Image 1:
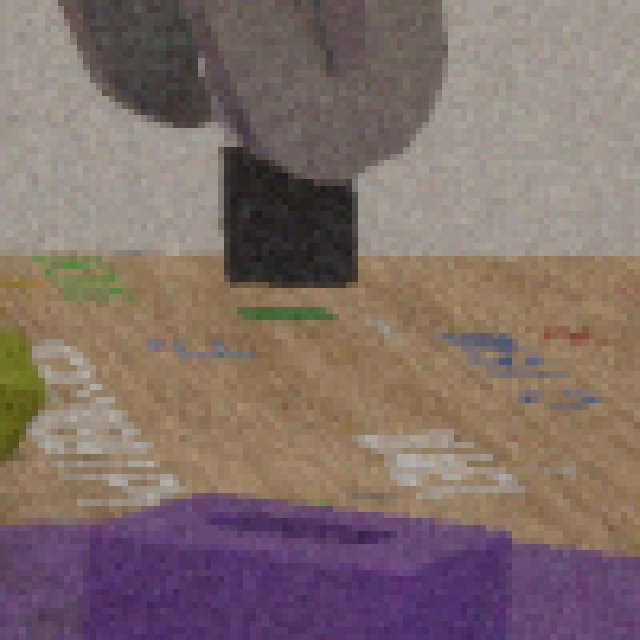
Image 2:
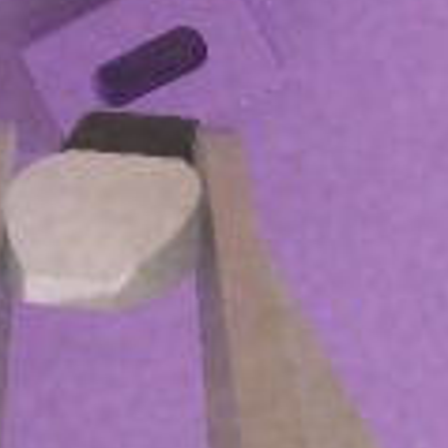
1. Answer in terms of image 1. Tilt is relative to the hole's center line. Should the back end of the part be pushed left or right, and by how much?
Right, 4°
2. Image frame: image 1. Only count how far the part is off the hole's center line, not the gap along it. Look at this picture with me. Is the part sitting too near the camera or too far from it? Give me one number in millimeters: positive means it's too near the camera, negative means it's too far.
+1.4 mm
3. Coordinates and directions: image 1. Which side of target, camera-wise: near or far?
Near.
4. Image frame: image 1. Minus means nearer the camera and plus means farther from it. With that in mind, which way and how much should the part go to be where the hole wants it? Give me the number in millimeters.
+1.4 mm
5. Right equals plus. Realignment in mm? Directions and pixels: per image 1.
1.2 mm
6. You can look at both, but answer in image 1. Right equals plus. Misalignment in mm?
-1.2 mm
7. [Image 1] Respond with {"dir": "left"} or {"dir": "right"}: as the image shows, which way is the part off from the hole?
{"dir": "left"}
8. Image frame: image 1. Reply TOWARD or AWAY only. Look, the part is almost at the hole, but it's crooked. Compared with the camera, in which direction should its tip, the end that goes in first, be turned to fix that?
AWAY
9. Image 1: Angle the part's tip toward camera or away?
away
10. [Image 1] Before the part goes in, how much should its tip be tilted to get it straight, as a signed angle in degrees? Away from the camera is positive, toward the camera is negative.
+5°
